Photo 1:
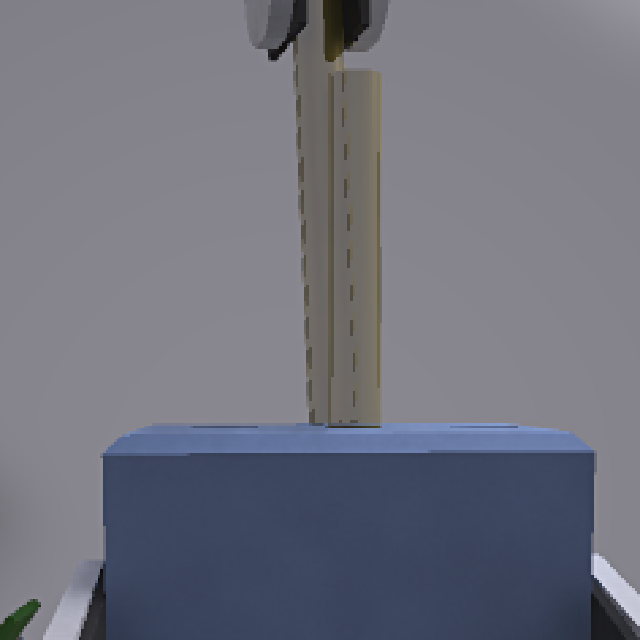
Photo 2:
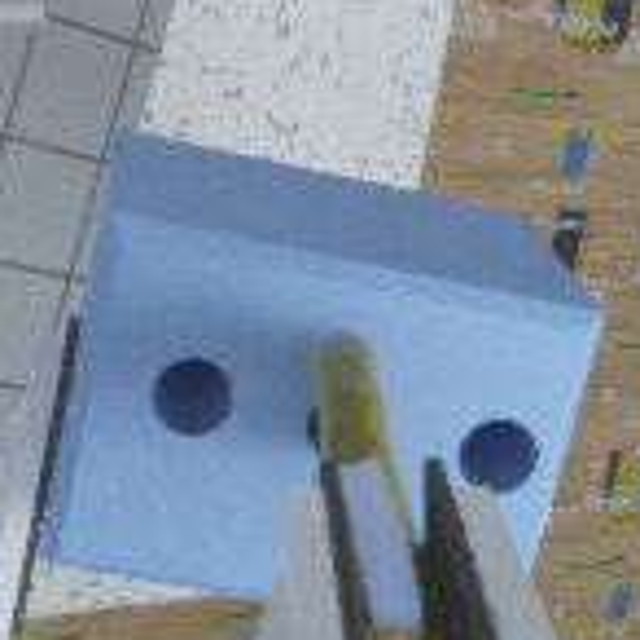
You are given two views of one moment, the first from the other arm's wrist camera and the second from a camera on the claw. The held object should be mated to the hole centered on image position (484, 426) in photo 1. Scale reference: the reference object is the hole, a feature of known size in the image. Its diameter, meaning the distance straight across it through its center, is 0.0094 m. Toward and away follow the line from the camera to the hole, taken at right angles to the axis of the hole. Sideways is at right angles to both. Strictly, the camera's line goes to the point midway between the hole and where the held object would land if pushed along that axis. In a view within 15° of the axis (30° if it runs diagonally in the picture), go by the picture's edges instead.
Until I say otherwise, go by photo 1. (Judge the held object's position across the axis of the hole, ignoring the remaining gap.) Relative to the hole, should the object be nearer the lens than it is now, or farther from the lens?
Nearer
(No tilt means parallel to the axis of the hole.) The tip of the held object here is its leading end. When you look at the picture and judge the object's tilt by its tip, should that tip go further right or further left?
The tip should go further left.
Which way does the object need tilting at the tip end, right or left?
Left
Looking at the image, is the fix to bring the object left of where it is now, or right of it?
The fix is to bring it right.
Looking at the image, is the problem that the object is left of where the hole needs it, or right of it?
It's left of it.
